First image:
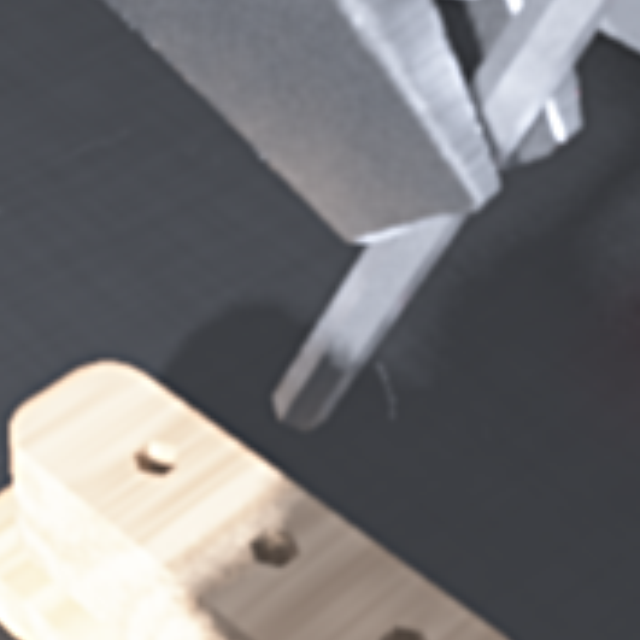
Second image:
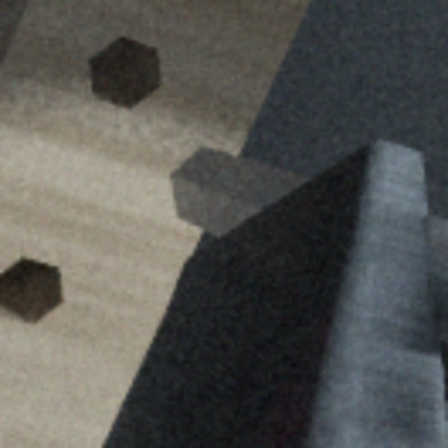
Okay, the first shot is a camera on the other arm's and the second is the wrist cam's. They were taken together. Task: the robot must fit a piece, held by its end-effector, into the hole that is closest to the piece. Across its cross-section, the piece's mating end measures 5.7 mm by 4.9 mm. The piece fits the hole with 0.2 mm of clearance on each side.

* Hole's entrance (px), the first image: (274, 548)
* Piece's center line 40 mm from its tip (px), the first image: (498, 107)

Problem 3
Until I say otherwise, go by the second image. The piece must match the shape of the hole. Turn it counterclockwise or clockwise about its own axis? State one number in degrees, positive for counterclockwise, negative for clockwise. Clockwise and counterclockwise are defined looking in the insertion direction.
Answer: 1

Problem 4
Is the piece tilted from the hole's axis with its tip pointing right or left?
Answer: Left

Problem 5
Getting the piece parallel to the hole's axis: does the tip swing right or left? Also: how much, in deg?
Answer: Right, 2 deg
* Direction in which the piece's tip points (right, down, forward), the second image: [-0.36, -0.09, 0.93]
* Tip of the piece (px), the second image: (208, 188)

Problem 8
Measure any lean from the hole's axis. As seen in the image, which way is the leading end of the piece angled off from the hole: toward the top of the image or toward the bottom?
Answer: bottom

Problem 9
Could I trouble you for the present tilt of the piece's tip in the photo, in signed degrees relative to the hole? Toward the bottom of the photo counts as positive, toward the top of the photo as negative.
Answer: +17°
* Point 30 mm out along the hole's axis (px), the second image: (231, 242)

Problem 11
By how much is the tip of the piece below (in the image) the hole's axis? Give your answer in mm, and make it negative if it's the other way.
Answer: 0
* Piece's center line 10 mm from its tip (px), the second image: (254, 205)
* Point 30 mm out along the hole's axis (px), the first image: (304, 350)
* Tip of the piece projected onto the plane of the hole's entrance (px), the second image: (132, 69)
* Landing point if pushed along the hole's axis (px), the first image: (275, 552)
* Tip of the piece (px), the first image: (297, 410)
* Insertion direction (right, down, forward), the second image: [-0.33, -0.39, 0.86]
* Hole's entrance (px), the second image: (125, 73)

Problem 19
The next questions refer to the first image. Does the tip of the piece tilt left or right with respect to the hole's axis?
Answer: Left

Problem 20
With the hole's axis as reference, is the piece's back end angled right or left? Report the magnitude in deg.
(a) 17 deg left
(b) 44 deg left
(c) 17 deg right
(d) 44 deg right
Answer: c

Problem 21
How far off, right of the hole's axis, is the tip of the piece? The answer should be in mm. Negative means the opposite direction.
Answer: 0
